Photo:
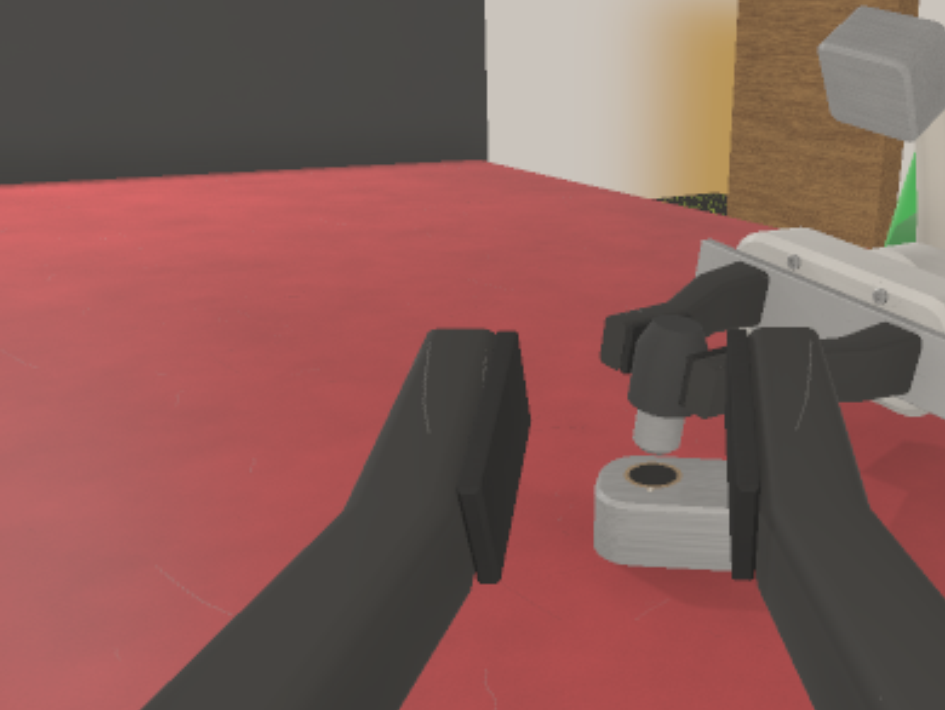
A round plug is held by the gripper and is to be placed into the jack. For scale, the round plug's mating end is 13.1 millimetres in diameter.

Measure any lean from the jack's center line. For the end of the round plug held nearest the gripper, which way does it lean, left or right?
right
